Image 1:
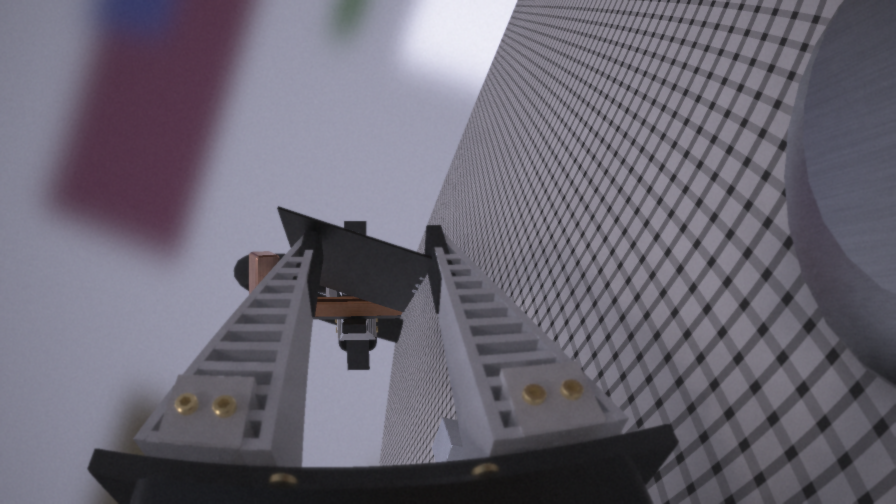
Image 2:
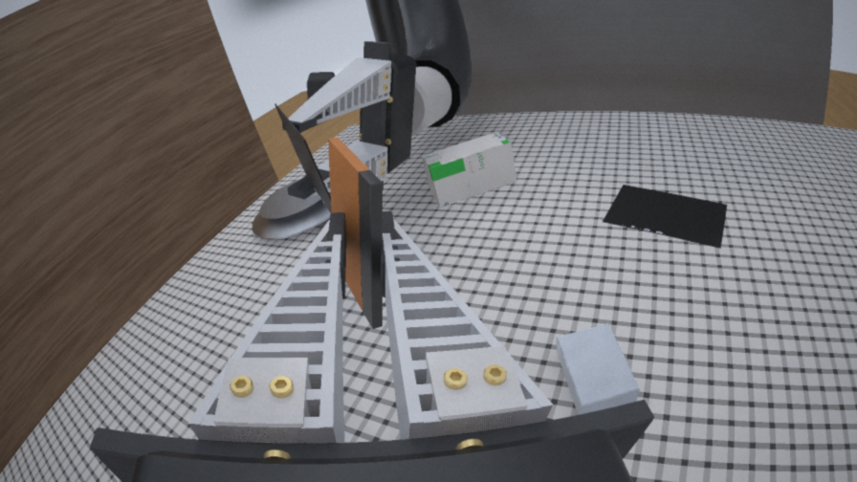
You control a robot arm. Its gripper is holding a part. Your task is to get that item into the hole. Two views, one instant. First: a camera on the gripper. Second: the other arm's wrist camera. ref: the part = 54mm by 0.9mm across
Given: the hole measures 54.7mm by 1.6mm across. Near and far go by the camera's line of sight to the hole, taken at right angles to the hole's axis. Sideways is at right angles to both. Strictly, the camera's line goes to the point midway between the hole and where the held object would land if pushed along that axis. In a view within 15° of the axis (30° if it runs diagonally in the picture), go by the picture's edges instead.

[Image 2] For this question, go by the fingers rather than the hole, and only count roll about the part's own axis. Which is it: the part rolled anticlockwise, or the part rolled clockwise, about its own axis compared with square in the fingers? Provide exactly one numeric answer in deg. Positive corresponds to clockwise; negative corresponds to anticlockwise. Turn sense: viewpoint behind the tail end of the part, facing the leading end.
19

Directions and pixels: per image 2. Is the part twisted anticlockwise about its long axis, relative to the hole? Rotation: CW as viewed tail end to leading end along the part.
no

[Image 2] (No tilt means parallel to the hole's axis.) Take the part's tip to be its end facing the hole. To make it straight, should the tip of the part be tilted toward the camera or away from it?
The tip should be tilted 2° away from the camera.
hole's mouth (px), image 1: (352, 300)
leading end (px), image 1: (352, 295)
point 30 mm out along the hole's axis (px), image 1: (350, 286)
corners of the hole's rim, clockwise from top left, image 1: (302, 299), (402, 297), (402, 300), (302, 302)
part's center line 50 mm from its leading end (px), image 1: (353, 266)
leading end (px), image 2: (328, 193)
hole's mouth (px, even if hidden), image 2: (335, 204)
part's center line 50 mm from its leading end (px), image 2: (304, 159)
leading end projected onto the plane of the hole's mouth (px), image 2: (335, 204)
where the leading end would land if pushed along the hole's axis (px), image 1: (353, 300)
